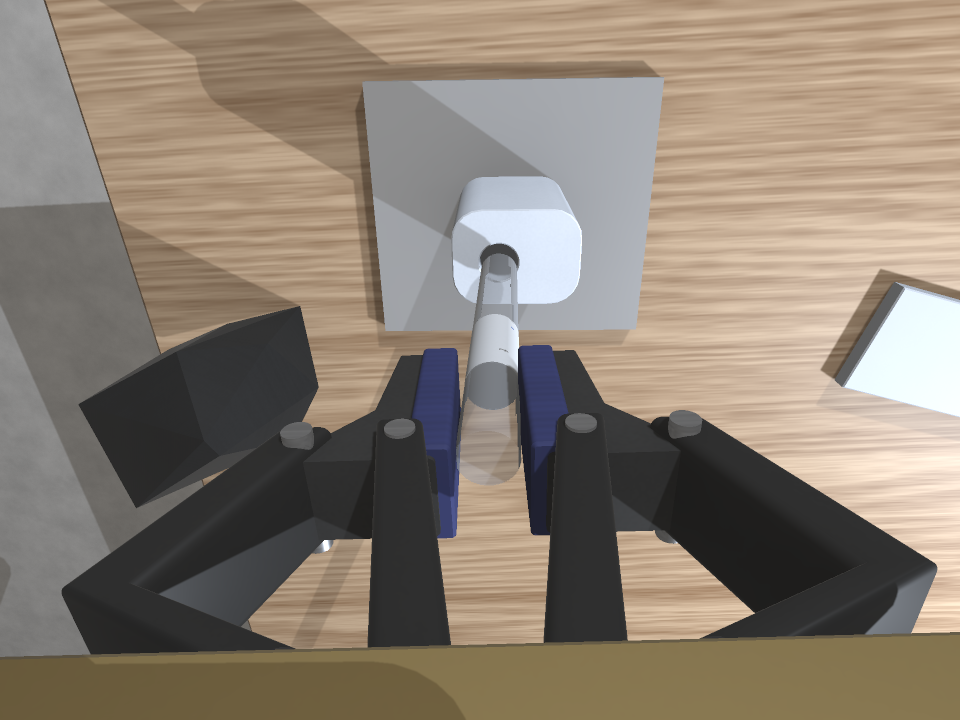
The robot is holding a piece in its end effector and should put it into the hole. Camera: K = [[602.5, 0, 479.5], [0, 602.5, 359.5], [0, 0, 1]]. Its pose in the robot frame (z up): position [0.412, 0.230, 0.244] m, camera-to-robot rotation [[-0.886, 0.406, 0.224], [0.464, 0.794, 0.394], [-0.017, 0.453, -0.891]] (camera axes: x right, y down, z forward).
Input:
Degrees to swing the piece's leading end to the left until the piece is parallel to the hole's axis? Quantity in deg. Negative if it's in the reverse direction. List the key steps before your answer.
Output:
Leading end at [499, 269]
50 mm back along its center line: [495, 337]
If it were straight, that would be at [501, 337]
The difference has a component of 6.4 px to the left
At about 4.24 px/mm, that's 6.4 / 4.24 = 1.5 mm
Its tail end leans asin(1.5 / 50) = 2° that way, so its leading end points to the right
So: 2

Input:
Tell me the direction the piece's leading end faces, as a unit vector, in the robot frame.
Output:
[-0.03, 0.01, -1.00]

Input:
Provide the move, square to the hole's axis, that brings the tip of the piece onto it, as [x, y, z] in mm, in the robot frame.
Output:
[-0.4, -0.9, 0.0]

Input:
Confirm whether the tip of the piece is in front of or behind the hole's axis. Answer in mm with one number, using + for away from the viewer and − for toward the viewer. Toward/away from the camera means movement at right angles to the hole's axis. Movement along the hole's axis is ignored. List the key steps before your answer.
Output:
Leading end at [499, 269], hole at [498, 262]
Gap along the axis ≈ 4.1 mm
Pushed straight in, it lands at [498, 265]
Its miss has a component of 2.9 px away from the viewer
Scale that way ≈ 3.05 px/mm
Offset = 2.9 / 3.05 = 1.0 mm
So: 1.0

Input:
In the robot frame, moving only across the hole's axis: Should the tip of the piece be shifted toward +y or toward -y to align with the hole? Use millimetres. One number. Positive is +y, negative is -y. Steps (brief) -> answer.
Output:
Move to the right ≈ -0.1 mm, along [-0.91, 0.42, 0.00]
Move away from the viewer ≈ -1.0 mm, along [0.42, 0.91, 0.00]
y: -0.1 × 0.42 + -1.0 × 0.91 = -1.0 mm
So: -1.0
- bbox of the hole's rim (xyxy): [479, 244, 517, 281]
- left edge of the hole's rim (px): [479, 263]
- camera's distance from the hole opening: 19.3 cm
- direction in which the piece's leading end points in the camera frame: [0.05, -0.45, 0.89]
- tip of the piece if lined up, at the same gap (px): [498, 267]
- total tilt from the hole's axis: 2°
